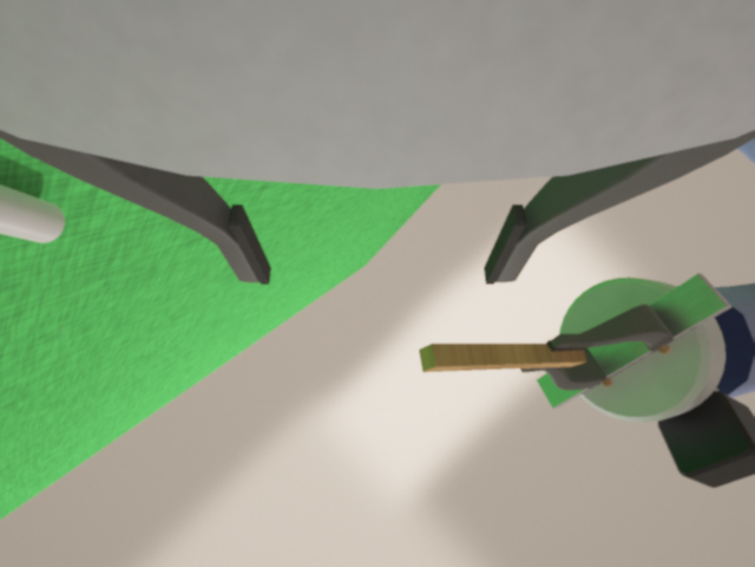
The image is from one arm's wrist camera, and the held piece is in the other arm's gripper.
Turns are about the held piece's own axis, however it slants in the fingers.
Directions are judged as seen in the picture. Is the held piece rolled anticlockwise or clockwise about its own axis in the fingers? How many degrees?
16 degrees clockwise
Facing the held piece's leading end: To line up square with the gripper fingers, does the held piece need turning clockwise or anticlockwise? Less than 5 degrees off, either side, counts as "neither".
Anticlockwise
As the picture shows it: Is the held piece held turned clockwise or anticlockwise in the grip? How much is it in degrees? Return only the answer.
16 degrees clockwise
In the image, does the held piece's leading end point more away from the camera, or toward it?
Toward
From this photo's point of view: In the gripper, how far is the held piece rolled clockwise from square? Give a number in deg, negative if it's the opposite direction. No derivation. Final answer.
16
